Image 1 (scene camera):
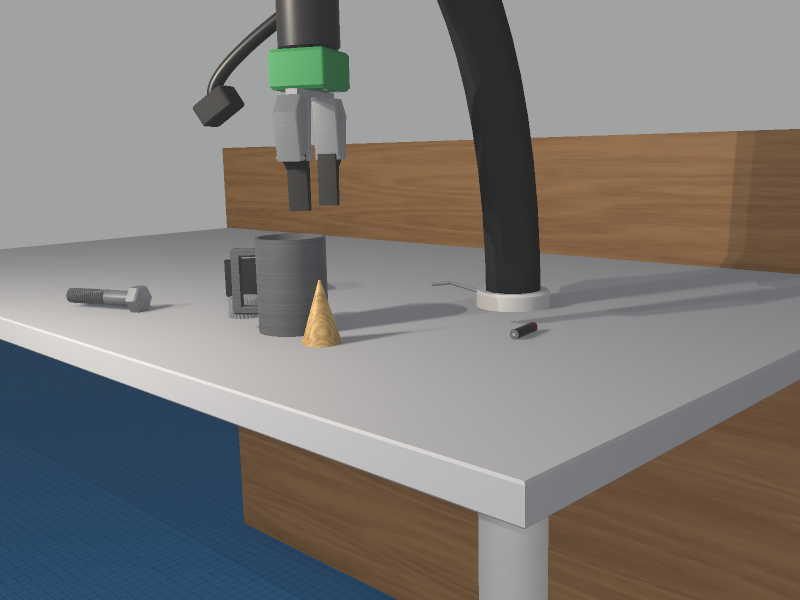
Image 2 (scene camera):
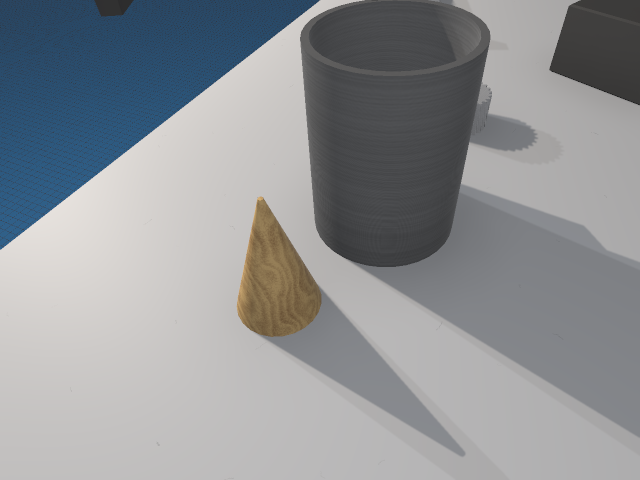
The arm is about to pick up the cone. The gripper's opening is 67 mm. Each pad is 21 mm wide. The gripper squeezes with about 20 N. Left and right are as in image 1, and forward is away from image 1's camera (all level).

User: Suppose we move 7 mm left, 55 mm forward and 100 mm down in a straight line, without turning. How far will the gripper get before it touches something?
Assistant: About 40 mm
